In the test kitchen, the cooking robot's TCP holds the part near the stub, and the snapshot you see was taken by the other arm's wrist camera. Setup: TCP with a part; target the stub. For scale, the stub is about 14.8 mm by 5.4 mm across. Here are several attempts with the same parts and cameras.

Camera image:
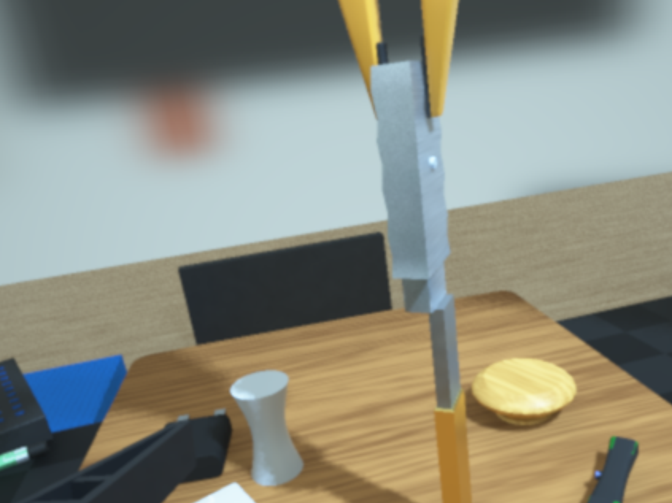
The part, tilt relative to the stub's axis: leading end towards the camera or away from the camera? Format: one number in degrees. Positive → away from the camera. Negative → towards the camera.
0

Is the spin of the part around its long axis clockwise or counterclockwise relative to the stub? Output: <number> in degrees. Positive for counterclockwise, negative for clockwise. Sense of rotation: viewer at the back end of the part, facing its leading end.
0

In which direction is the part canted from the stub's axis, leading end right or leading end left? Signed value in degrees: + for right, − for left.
0

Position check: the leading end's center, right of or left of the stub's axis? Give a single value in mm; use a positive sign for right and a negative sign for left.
-5.2

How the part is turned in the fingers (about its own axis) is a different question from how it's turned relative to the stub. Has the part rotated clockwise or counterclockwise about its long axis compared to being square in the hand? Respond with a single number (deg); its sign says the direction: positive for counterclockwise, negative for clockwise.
0
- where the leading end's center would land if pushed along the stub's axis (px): [426, 303]

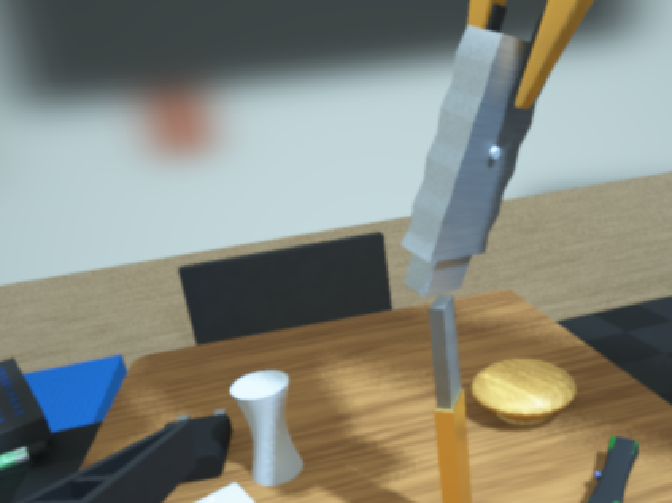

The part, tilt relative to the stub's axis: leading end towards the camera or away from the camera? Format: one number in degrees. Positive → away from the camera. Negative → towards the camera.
6

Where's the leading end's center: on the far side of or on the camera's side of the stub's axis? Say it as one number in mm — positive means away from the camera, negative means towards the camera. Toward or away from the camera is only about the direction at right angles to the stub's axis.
-6.6

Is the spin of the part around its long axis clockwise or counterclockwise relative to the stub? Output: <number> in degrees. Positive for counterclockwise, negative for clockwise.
-26

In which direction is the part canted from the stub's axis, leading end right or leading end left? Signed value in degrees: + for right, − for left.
-21

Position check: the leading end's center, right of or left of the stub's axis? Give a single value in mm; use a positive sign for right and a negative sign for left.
-2.6

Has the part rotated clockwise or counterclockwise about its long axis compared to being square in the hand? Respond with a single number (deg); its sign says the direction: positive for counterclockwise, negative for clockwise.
-7
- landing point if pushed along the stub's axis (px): [434, 309]

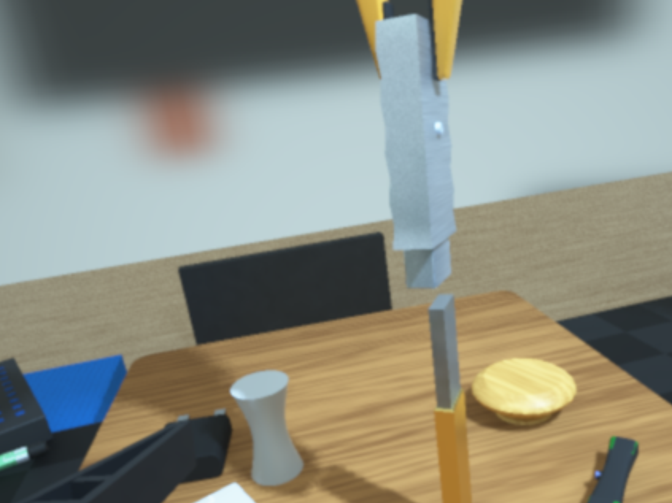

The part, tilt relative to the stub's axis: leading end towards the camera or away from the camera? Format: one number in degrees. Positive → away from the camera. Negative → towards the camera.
-4

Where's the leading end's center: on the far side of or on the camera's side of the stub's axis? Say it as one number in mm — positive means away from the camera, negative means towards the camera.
-7.9

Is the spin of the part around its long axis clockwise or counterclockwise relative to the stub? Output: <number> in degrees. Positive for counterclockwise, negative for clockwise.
-1

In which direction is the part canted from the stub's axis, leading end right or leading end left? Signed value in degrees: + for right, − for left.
-1

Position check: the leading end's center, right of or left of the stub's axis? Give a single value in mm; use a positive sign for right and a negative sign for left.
-3.3

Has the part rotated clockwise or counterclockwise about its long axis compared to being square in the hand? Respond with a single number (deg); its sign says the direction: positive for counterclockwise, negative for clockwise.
0
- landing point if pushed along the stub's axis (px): [432, 310]

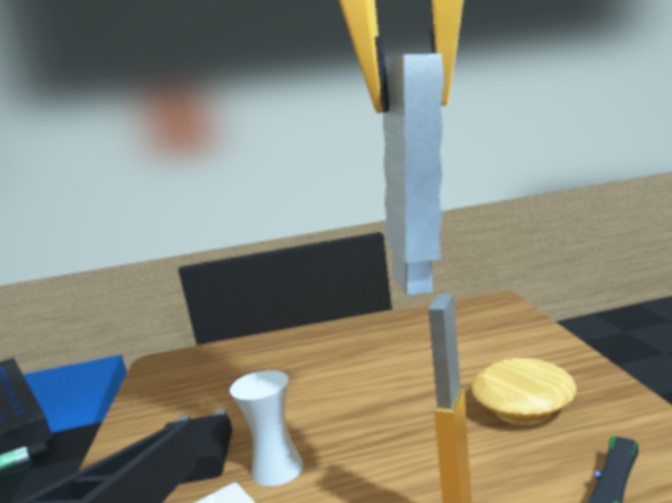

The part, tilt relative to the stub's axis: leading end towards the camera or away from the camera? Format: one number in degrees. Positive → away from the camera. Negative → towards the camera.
2

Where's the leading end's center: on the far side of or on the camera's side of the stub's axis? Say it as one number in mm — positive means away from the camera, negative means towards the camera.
12.0

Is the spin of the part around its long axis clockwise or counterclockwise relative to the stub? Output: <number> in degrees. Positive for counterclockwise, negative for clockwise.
34

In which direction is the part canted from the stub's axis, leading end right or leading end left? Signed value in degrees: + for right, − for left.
-5

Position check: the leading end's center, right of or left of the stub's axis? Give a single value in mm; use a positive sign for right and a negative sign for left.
-10.0

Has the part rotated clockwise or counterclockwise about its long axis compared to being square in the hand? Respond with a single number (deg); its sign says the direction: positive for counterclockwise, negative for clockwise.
26
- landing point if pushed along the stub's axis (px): [412, 292]

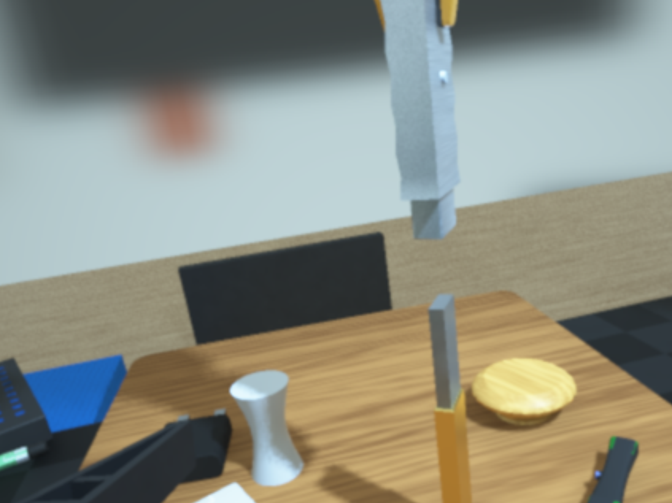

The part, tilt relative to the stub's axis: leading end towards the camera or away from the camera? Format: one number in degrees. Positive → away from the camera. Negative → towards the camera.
0

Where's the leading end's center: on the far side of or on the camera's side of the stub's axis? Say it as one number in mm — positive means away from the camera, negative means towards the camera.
0.0

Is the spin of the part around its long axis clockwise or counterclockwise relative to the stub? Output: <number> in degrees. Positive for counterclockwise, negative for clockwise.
0

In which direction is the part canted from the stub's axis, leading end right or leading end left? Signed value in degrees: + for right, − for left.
0

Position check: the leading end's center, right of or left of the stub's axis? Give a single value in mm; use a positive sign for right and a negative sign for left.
0.0

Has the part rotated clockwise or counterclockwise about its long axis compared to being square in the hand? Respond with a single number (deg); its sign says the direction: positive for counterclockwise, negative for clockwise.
0
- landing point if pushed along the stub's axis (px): [441, 301]

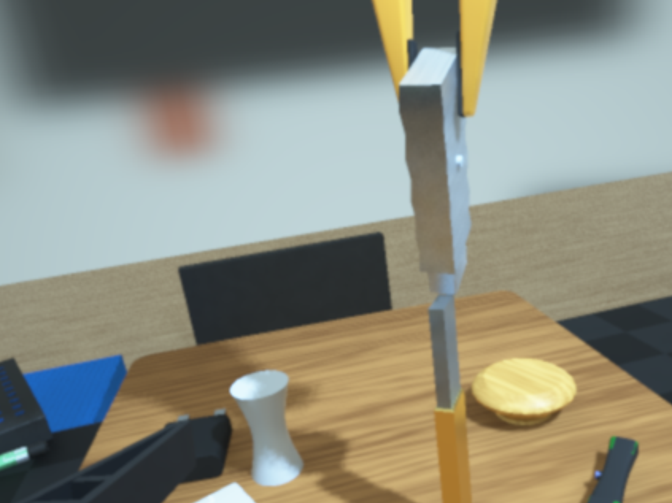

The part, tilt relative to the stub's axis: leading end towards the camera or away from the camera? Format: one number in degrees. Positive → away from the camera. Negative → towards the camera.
22

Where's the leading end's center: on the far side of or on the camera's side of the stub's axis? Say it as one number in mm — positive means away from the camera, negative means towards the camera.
14.7

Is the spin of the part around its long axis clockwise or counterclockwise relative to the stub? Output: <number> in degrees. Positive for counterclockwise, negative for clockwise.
0

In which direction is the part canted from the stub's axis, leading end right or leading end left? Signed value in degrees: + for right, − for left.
1

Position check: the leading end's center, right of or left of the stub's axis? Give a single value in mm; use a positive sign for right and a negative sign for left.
3.4

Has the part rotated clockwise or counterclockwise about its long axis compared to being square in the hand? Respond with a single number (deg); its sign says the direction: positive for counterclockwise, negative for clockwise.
-1
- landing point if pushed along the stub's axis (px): [449, 286]
